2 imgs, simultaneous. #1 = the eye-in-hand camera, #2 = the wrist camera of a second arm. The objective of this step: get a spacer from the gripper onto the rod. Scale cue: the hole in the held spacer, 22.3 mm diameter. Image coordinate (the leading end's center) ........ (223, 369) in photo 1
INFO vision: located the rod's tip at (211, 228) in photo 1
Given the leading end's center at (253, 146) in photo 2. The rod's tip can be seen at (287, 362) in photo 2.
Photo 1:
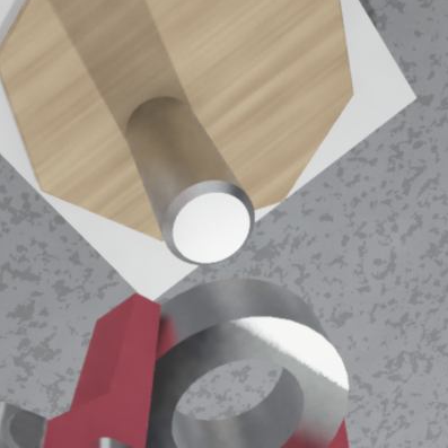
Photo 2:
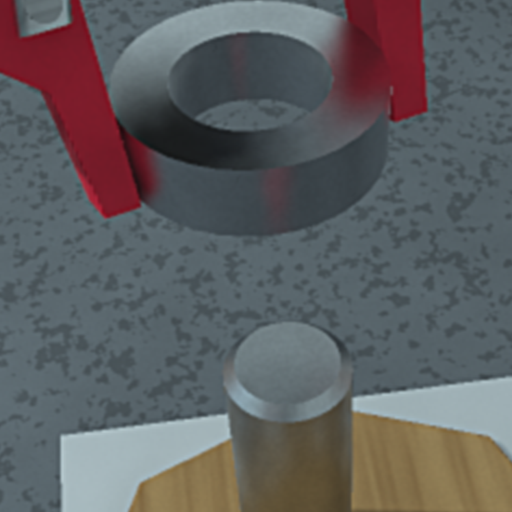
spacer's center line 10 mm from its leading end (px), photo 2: (250, 88)
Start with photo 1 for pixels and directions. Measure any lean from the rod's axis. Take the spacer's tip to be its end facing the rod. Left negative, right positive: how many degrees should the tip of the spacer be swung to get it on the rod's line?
-2°
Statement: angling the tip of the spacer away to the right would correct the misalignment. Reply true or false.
false
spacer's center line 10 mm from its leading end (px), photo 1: (237, 409)
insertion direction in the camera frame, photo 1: [-0.29, -0.35, 0.89]
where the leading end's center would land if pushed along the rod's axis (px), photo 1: (180, 261)
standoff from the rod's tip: 0.0368 m
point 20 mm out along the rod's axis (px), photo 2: (282, 277)
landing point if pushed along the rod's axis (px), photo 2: (267, 317)
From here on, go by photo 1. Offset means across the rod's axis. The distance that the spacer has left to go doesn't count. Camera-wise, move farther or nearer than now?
Nearer
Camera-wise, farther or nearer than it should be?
Farther
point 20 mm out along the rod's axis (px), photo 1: (236, 277)
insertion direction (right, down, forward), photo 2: [0.04, 0.60, 0.80]
